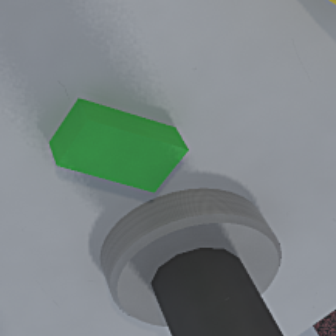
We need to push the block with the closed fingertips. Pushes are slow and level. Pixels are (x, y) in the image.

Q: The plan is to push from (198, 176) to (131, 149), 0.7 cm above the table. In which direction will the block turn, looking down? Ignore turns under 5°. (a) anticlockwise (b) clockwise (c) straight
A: c
